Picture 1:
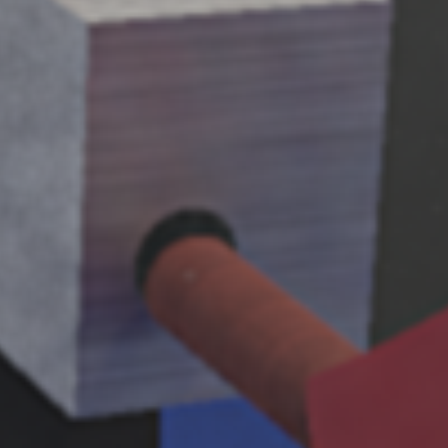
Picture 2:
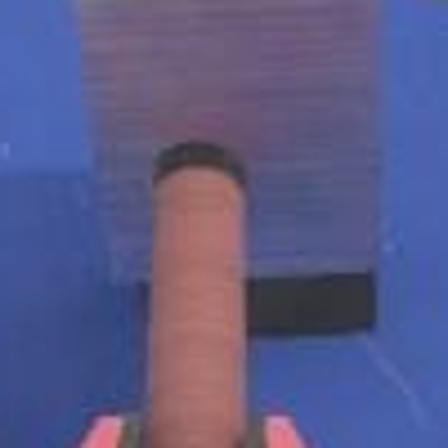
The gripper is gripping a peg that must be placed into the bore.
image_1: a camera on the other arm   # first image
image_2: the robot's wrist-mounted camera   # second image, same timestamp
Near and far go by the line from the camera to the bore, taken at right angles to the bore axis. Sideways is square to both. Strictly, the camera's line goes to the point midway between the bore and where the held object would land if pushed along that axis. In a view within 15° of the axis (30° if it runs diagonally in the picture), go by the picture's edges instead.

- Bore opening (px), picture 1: (185, 262)
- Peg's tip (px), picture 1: (192, 285)
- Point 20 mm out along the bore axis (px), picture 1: (269, 326)
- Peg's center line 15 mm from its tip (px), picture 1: (254, 336)
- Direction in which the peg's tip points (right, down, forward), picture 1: [-0.42, -0.39, 0.82]
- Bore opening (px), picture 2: (197, 180)
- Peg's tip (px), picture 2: (199, 202)
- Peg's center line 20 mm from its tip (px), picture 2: (197, 312)
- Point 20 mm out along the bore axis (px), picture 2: (195, 287)
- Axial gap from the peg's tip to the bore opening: 1.8 mm
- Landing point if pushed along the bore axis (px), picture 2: (199, 193)
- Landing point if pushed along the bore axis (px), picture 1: (185, 280)
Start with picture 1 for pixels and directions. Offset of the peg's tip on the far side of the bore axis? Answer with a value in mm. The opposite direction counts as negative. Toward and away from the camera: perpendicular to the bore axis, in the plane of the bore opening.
1.4
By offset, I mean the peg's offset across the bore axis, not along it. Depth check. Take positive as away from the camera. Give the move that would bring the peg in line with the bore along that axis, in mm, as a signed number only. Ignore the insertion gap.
-1.4
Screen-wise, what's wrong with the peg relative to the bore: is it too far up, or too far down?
It's too far down on the screen.
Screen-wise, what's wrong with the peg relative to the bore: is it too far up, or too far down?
It's too far down on the screen.
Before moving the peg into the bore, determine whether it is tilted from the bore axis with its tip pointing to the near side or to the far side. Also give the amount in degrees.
0°
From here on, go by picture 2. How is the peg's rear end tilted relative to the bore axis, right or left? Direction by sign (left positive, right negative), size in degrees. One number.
0
